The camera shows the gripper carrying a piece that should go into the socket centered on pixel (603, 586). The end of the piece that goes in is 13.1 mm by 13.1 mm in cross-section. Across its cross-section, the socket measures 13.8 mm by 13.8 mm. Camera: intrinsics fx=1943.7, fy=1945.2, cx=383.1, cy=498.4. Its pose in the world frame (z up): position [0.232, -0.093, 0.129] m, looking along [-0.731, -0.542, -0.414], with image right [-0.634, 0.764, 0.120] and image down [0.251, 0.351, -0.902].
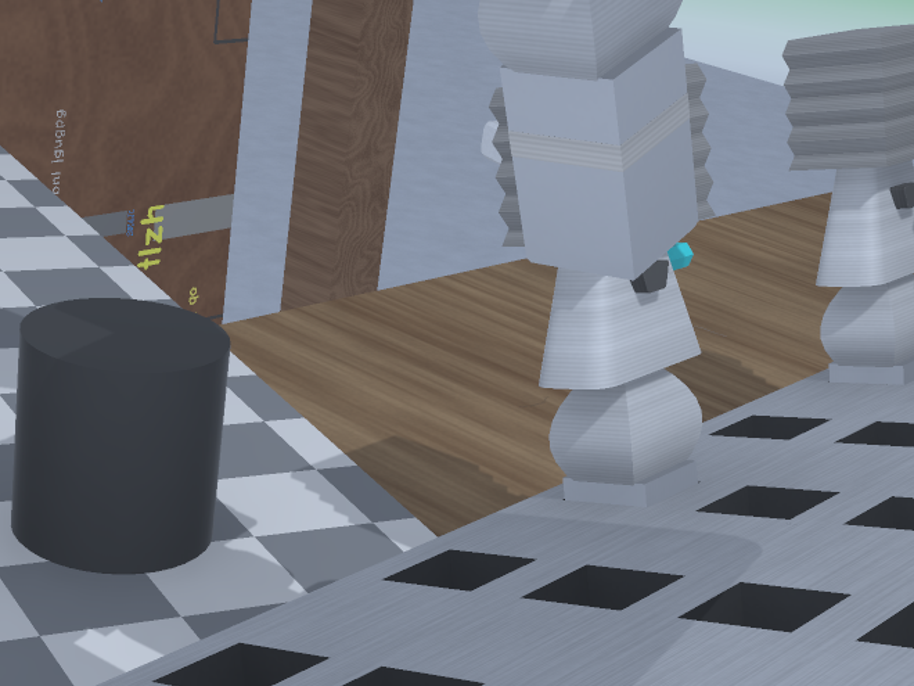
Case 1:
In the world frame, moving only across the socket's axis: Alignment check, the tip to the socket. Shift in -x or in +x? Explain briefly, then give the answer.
Move right ≈ -4.2 mm, along [-0.56, 0.79, 0.24]
Move away from the camera ≈ 10.0 mm, along [-0.83, -0.54, -0.16]
x: -4.2 × -0.56 + 10.0 × -0.83 = -5.9 mm
=> -x
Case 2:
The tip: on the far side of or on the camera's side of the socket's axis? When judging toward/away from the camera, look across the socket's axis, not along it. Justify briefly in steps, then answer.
Tip at (613,244), socket at (603,586)
Gap along the axis ≈ 40.3 mm
Pushed straight in, it lands at (642,610)
Its miss has a component of 26.4 px towards the camera
Scale that way ≈ 2.65 px/mm
Offset = 26.4 / 2.65 = 10.0 mm
=> camera's side
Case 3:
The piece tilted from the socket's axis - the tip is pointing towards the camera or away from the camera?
away
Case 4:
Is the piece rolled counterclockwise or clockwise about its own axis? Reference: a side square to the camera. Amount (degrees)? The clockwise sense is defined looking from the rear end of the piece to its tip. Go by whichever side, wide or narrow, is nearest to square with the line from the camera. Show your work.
Across its tip, its midline runs from (563,236) to (664,253)
Square to the camera, that would run from (554,252) to (672,237)
So it's rolled about 34° clockwise
=> clockwise, 34°
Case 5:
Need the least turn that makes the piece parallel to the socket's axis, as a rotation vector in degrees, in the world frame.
[9, -16, -5]
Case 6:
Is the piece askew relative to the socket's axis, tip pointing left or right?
right
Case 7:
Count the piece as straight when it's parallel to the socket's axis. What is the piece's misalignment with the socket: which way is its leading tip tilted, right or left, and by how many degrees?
Right, 2 degrees
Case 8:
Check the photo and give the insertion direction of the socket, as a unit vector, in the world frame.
[0.00, 0.29, -0.96]
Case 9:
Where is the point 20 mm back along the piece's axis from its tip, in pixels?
(592,64)
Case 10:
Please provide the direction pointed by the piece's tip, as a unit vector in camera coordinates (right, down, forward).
[0.17, 0.83, 0.54]
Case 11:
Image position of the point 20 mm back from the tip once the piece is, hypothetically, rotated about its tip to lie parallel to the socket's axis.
(597,50)
